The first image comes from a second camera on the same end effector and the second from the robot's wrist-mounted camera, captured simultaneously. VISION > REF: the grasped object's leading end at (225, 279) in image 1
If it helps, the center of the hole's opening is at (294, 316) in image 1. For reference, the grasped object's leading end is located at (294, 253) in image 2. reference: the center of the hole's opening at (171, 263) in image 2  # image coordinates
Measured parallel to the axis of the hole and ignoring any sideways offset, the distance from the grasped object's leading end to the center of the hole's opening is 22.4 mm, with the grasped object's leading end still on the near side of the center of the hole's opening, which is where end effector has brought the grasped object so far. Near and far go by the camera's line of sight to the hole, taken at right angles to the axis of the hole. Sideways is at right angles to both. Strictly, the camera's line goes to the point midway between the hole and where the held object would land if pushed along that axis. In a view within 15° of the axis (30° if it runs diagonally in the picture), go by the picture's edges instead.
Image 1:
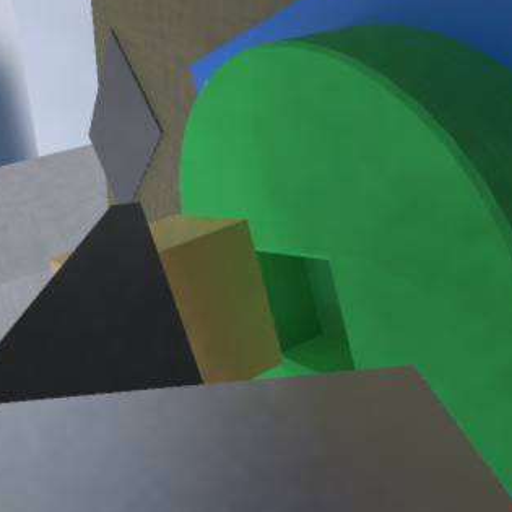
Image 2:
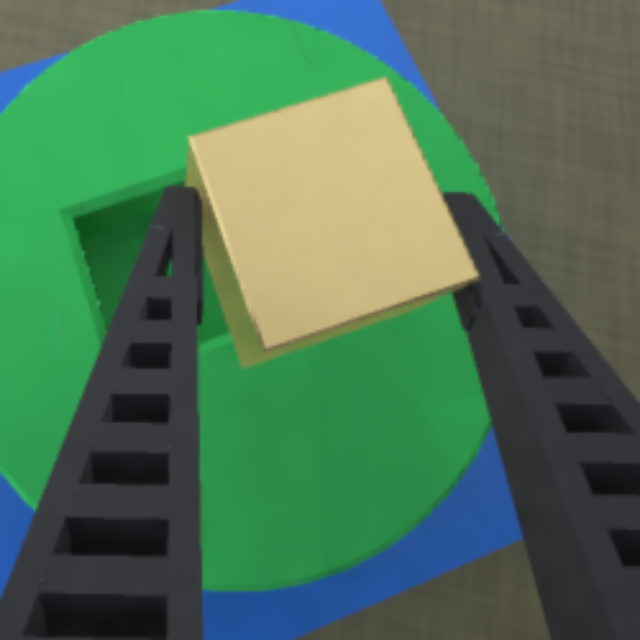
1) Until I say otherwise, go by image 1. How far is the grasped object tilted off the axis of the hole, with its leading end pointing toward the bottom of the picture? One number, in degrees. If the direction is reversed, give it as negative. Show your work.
Leading end at (225, 279)
10 mm back along its center line: (187, 295)
If it were straight, that would be at (186, 294)
The difference has a component of 1.7 px toward the bottom of the picture
At about 4.65 px/mm, that's 1.7 / 4.65 = 0.4 mm
Its back end leans asin(0.4 / 10) = 2° that way, so its leading end points toward the top of the picture
Answer: -2
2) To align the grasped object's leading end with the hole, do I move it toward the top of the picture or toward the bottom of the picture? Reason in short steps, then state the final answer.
Leading end at (225, 279), hole at (294, 316)
Gap along the axis ≈ 22.4 mm
Pushed straight in, it lands at (303, 249)
Its miss has a component of 58.1 px toward the top of the picture
Scale that way ≈ 4.13 px/mm
Offset = 58.1 / 4.13 = 14.1 mm
Answer: Down
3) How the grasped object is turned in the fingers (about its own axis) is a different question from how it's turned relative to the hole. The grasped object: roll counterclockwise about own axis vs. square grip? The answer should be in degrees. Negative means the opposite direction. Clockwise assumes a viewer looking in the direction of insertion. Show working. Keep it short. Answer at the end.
Across its leading end, its midline runs from (208, 217) to (241, 339)
Square in the fingers, that would run from (220, 221) to (228, 331)
So it's rolled about 19° counterclockwise
Answer: 19
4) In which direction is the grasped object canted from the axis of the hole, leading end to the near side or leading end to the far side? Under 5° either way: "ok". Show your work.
Leading end at (225, 279)
10 mm back along its center line: (187, 295)
If it were straight, that would be at (186, 294)
The difference has a component of 0.4 px to the near side
At about 1.7 px/mm, that's 0.4 / 1.7 = 0.2 mm
Its back end leans asin(0.2 / 10) = 1° that way, so its leading end points to the far side
Answer: ok
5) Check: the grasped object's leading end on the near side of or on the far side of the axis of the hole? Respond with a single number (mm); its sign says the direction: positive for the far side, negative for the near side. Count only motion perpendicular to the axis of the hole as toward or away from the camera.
-16.3
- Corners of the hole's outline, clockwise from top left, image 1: (245, 251), (323, 263), (356, 395), (272, 357)
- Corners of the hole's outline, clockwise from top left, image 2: (71, 215), (217, 166), (276, 314), (119, 372)
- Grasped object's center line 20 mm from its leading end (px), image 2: (312, 227)
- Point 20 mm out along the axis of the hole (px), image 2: (172, 238)
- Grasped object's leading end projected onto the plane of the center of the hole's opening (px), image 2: (277, 279)
